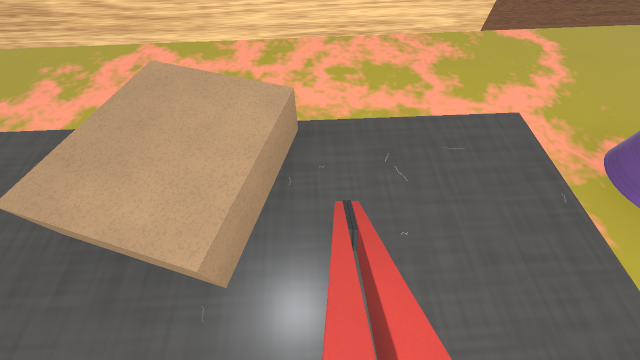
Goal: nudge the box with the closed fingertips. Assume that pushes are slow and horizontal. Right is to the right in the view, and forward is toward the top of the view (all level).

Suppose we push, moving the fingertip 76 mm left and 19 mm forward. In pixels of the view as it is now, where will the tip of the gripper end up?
(214, 178)

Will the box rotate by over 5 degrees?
No.
